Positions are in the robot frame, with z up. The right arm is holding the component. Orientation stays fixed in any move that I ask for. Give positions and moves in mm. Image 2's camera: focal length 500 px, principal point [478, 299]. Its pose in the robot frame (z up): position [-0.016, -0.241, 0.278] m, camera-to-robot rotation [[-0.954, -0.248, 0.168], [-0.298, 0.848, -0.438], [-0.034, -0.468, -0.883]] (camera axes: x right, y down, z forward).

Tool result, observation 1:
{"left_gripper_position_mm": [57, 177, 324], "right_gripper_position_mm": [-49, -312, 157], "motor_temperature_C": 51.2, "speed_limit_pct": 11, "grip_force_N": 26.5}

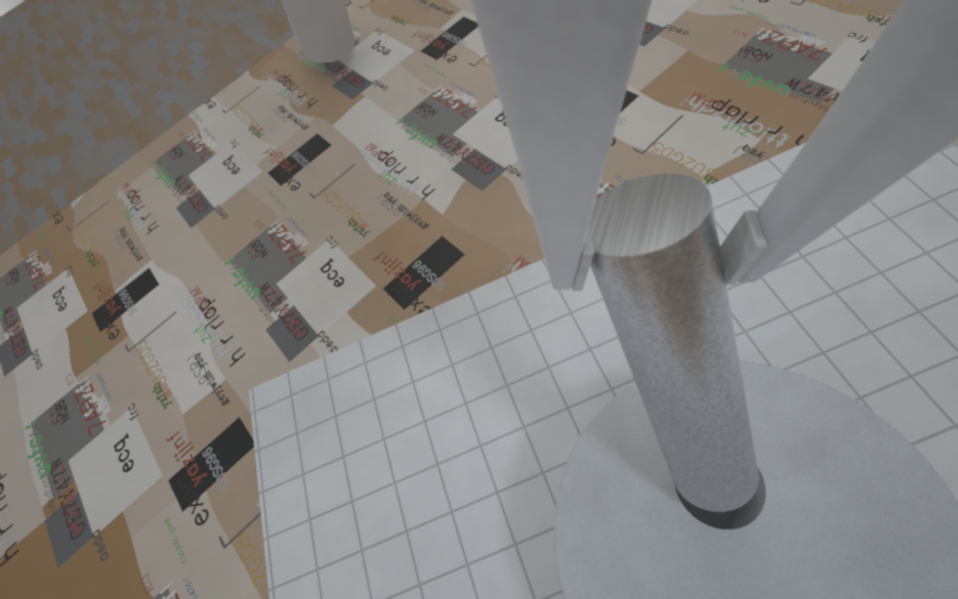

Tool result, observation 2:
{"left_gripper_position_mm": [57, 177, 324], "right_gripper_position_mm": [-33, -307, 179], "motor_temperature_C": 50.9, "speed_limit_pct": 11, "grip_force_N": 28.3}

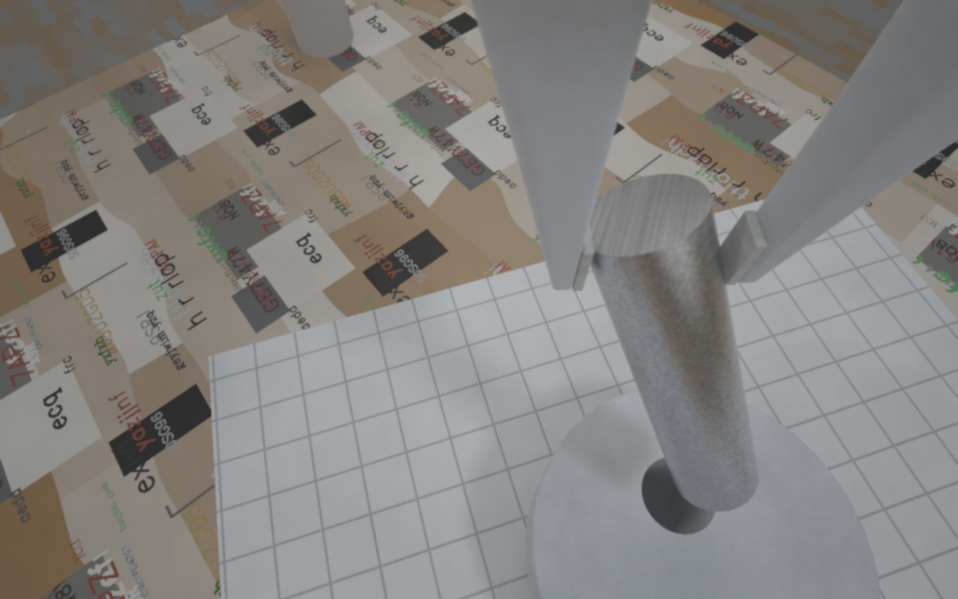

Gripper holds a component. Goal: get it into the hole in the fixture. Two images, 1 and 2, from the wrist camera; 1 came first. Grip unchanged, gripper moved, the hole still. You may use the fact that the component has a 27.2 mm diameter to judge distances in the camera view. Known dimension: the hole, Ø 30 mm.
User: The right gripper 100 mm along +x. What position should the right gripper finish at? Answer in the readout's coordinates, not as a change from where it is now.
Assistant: [67, -307, 179]

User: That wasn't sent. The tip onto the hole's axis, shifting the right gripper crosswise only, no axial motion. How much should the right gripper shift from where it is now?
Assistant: [-1, 3, 0]

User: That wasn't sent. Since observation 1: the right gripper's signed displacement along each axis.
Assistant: [16, 5, 22]
